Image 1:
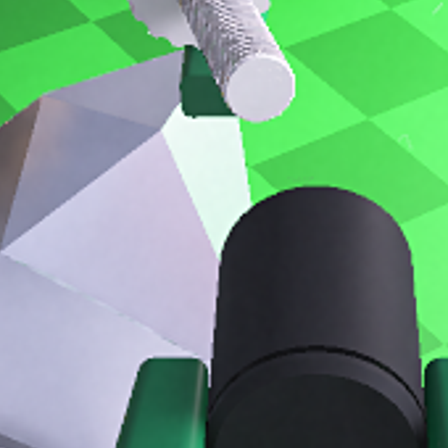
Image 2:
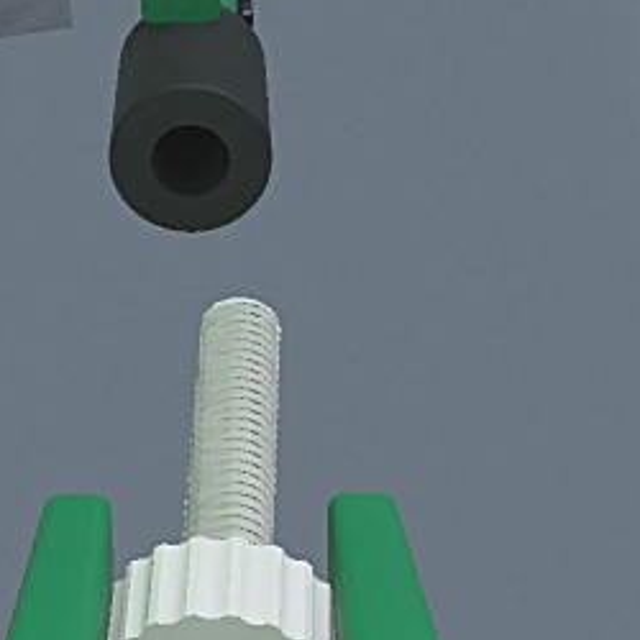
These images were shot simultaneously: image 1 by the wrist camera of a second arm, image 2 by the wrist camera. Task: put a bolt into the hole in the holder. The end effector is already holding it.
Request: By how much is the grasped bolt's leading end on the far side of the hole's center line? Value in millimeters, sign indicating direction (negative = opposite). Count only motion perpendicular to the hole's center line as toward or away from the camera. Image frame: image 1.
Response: -4.8
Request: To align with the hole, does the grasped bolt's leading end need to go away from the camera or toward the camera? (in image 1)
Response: away
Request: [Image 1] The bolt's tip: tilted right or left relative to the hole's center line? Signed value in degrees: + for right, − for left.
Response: 13
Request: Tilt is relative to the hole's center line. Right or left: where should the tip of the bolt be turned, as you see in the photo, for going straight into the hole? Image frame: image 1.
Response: left
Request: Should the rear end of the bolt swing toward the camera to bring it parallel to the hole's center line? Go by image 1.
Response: yes
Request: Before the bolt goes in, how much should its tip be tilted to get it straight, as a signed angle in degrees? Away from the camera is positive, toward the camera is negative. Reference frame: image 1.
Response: +4°
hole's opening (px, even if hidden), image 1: (316, 267)
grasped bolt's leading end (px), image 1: (260, 89)
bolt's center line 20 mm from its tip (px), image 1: (224, 20)
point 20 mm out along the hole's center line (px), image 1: (316, 161)
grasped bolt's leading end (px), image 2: (240, 325)
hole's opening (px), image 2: (190, 160)
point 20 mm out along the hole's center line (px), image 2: (188, 243)
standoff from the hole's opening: 26.5 mm
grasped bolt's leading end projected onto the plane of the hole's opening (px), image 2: (236, 207)
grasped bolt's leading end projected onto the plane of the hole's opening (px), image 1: (252, 221)
